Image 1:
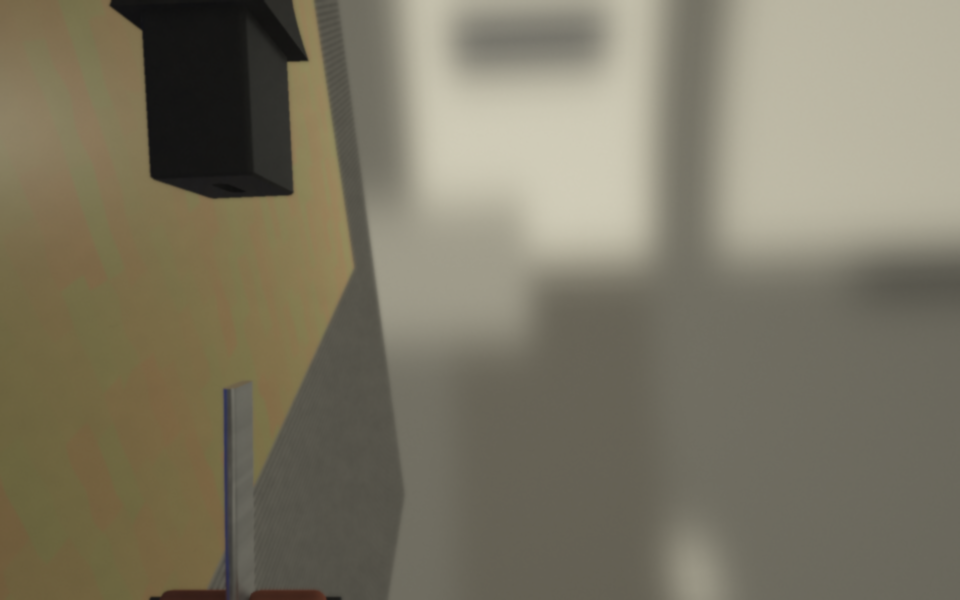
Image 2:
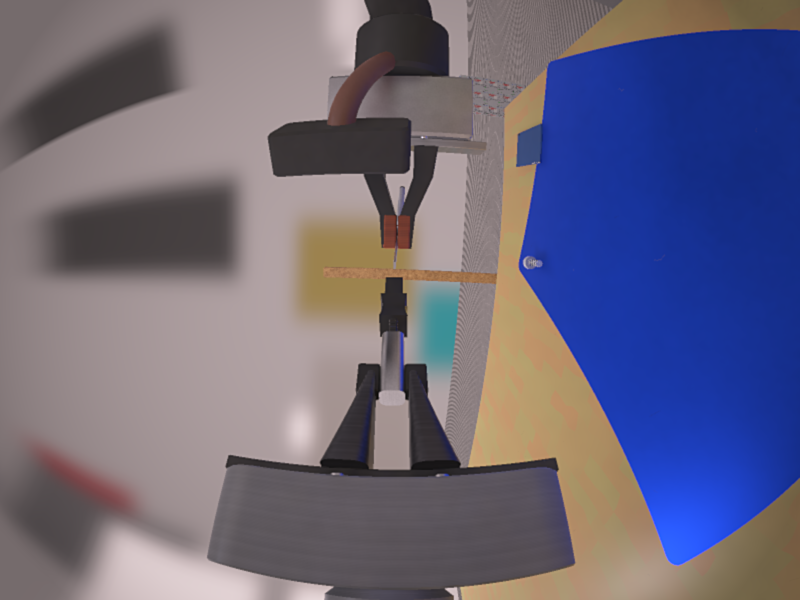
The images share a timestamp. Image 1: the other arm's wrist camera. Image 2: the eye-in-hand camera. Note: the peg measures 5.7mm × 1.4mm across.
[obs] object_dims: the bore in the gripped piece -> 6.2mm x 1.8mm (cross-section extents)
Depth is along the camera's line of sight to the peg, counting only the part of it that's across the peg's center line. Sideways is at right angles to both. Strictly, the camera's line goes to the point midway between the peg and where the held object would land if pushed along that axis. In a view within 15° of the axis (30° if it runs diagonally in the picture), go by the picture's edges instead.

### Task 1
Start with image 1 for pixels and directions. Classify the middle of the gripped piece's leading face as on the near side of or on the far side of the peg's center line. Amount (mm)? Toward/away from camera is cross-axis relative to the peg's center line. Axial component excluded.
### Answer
1 mm to the far side

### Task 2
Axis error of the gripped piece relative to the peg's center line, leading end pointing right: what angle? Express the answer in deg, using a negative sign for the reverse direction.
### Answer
2

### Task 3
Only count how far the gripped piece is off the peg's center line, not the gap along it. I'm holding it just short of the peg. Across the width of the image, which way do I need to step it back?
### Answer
To the right.

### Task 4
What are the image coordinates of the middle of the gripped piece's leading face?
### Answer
(229, 188)

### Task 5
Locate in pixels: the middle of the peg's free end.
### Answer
(238, 384)

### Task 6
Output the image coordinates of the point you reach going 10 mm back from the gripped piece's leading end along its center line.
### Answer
(224, 95)

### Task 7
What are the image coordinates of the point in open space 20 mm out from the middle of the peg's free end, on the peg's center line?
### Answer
(236, 197)

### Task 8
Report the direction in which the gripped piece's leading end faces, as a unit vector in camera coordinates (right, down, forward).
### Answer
[0.04, 1.00, 0.03]

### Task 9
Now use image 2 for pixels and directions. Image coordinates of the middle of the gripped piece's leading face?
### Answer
(394, 286)

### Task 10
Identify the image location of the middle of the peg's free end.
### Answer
(394, 265)

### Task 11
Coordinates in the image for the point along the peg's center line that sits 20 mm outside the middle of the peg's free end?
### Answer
(392, 284)

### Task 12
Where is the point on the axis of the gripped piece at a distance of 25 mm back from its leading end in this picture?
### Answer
(393, 314)

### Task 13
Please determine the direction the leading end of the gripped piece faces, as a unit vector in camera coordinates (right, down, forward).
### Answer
[0.00, -0.64, 0.77]

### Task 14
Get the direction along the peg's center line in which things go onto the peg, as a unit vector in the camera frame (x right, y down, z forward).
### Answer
[0.04, -0.64, 0.77]

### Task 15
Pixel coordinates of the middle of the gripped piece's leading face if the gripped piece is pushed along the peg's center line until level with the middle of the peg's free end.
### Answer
(396, 266)

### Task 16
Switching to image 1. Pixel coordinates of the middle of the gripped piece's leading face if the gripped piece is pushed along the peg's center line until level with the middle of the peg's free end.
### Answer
(231, 383)
